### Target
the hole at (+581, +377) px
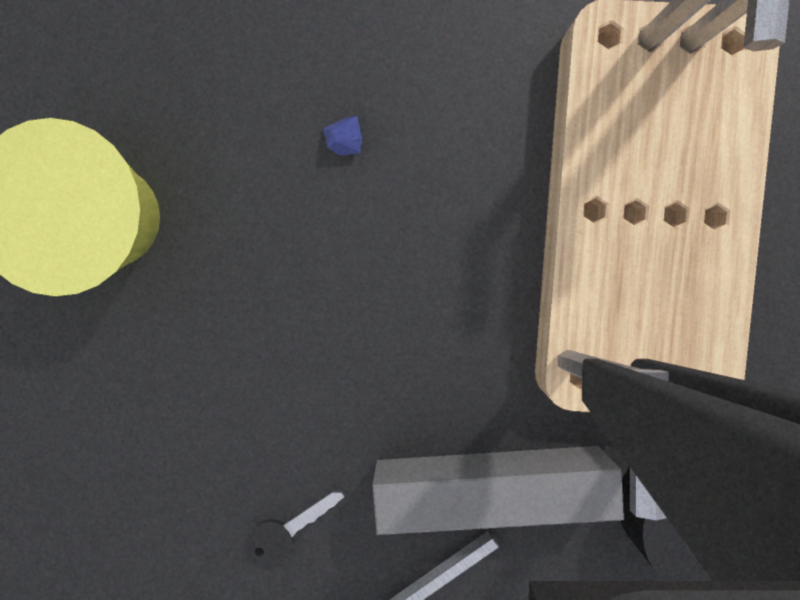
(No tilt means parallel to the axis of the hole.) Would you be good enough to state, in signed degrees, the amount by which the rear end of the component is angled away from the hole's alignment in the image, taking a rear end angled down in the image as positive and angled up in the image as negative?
-5°
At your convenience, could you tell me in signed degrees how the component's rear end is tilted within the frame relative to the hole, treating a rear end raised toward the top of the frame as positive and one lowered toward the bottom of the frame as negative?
+5°
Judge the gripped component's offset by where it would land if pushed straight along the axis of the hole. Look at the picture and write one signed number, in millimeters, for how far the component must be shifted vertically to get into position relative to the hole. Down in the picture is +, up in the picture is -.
+6.7 mm
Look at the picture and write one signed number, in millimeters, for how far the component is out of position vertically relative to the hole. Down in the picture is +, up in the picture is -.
-6.7 mm
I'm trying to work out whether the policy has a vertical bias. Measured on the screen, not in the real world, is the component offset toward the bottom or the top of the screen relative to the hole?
Top
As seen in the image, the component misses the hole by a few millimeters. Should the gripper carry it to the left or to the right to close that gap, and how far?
To the right, 5.7 mm
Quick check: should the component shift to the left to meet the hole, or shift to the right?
It should shift to the right.
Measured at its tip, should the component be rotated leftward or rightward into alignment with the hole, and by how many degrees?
Leftward, 2°
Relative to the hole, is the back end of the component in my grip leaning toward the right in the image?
No
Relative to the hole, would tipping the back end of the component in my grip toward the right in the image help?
Yes
